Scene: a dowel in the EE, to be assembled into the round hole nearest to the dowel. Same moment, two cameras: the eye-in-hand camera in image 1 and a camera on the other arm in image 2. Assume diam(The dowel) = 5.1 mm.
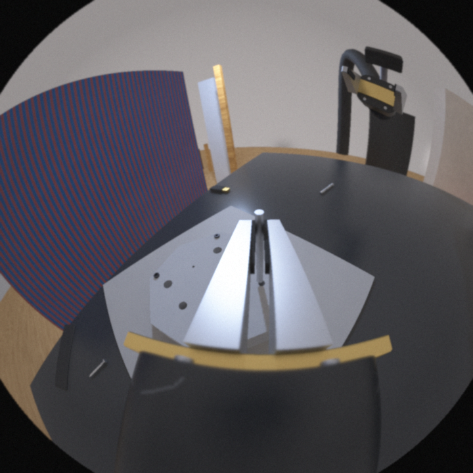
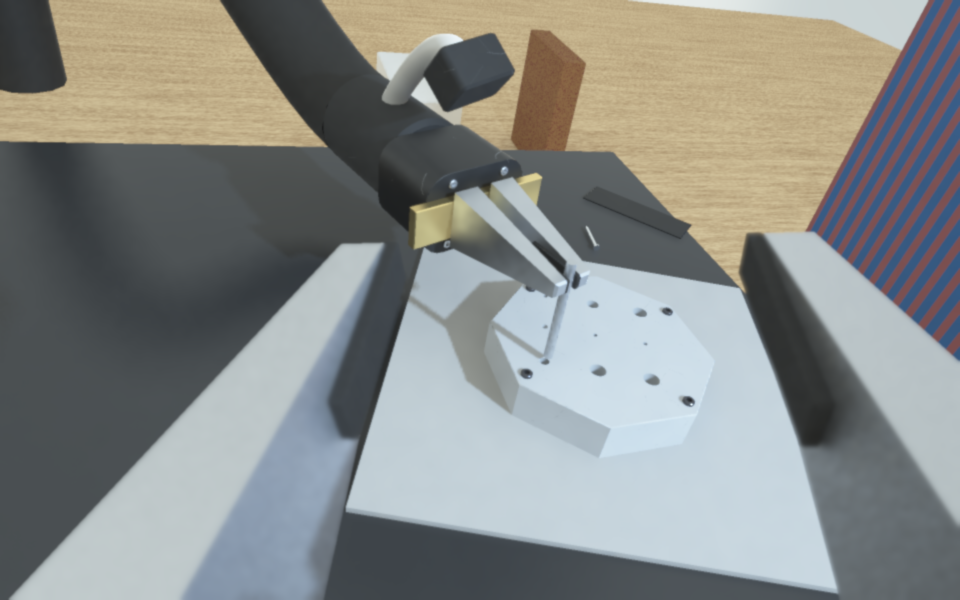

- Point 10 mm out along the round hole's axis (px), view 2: (548, 347)
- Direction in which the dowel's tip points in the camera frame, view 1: [0.10, 0.77, 0.63]
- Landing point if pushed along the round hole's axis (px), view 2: (546, 360)
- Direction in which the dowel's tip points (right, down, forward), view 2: [-0.12, 0.77, 0.63]
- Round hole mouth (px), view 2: (544, 361)
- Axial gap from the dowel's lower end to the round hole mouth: 0.0036 m
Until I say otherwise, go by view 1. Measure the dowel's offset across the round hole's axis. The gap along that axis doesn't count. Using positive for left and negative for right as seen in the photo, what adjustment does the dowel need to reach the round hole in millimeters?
-1.3 mm
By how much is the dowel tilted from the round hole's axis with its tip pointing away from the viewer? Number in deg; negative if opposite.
0
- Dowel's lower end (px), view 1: (259, 280)
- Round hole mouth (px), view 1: (261, 283)
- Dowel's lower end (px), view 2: (548, 355)
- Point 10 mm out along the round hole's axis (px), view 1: (261, 275)
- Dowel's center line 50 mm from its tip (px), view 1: (259, 229)
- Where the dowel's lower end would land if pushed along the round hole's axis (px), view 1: (259, 282)
